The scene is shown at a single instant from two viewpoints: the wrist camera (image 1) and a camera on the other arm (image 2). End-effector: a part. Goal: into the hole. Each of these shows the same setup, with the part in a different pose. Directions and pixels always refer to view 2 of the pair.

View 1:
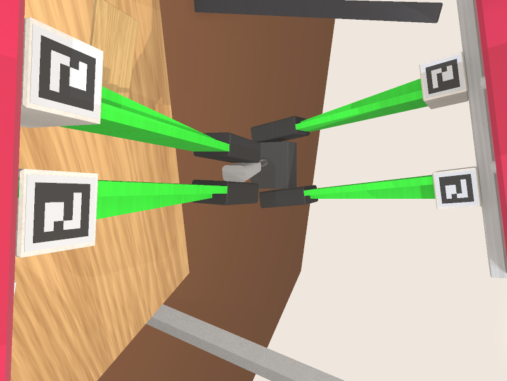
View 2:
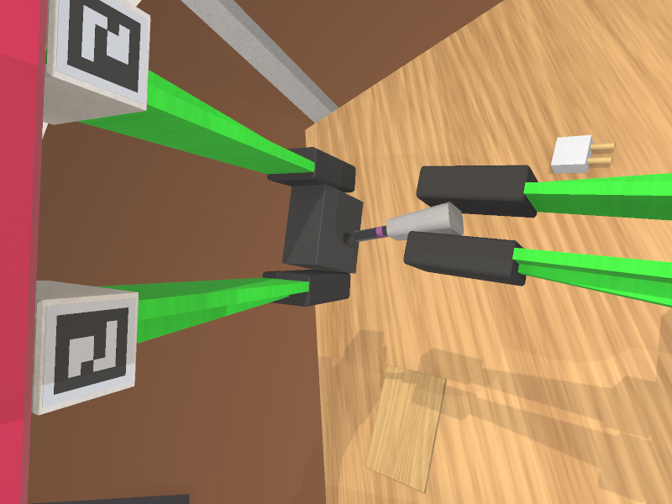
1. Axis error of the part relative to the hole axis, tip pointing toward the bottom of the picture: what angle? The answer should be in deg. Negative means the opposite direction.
9
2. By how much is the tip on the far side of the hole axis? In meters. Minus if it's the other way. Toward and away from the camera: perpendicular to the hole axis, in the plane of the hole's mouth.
-0.0043
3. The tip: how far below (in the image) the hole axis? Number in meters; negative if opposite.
-0.0007
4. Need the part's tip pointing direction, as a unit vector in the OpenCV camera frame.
[-0.83, 0.13, 0.55]

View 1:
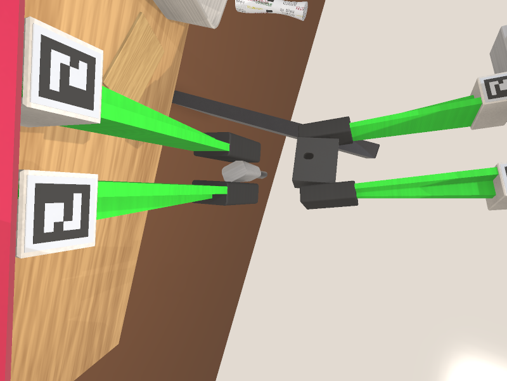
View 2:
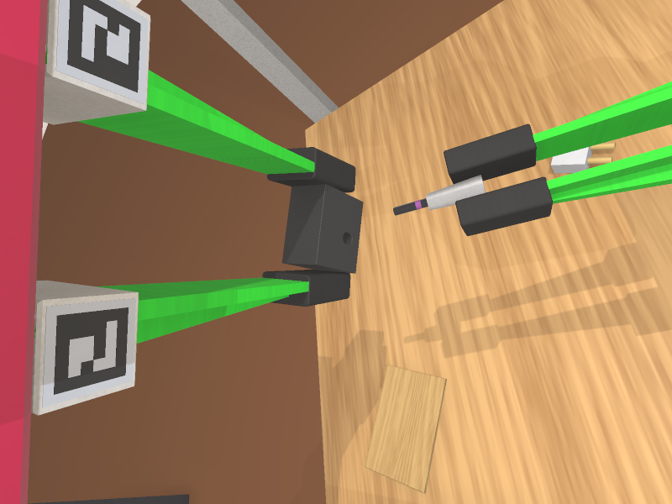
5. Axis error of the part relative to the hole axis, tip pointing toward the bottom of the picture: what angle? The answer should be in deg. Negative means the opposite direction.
14
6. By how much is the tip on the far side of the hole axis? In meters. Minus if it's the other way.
0.0281
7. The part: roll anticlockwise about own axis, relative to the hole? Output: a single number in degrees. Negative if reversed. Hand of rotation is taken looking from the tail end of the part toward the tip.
26
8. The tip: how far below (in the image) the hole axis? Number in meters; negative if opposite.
-0.0106
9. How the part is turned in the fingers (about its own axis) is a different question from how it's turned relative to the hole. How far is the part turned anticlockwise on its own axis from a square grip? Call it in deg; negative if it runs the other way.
26
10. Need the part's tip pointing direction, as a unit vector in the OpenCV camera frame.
[-0.90, 0.23, 0.36]

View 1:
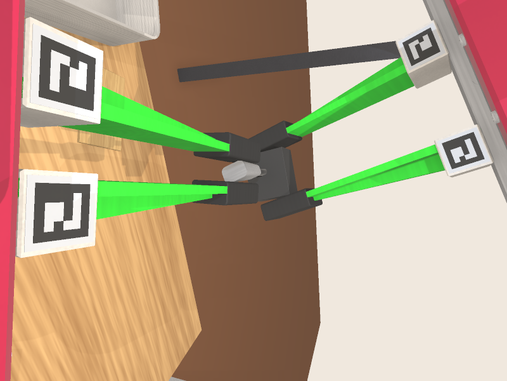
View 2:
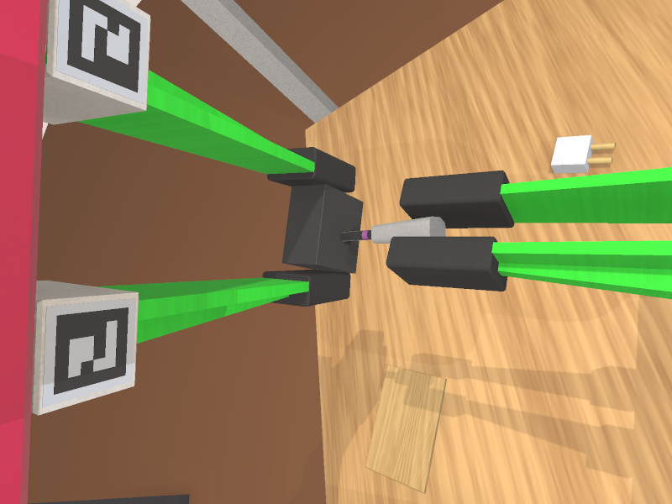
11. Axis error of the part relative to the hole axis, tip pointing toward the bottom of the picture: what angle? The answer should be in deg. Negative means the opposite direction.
3
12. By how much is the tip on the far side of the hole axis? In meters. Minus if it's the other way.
-0.0030
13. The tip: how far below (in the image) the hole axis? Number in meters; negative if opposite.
-0.0007
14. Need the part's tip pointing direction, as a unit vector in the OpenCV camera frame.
[-0.82, 0.03, 0.57]

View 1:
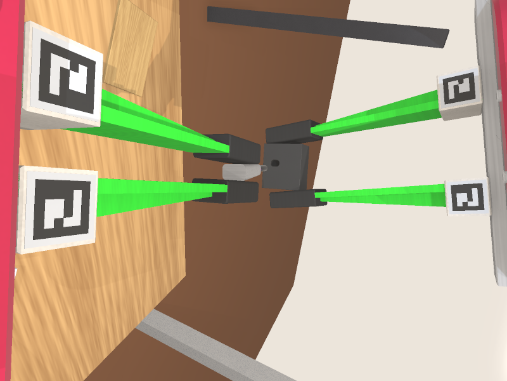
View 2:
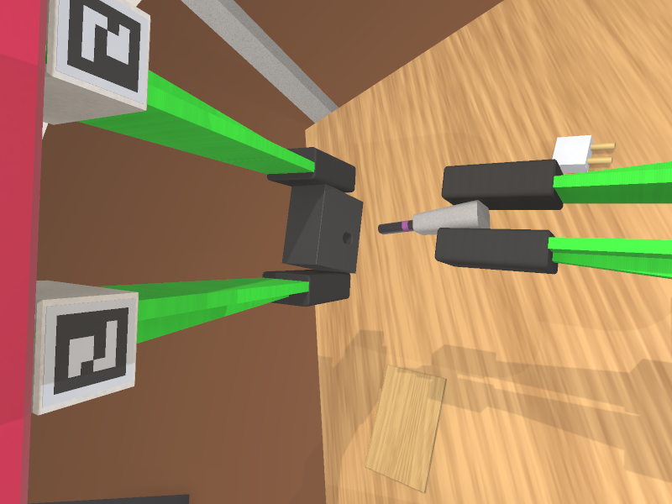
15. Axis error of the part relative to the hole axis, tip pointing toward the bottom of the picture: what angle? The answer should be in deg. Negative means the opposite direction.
6
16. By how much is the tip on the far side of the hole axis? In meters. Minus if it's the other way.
0.0023
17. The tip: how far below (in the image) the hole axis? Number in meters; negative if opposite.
-0.0034
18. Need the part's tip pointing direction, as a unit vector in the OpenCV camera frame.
[-0.82, 0.08, 0.57]
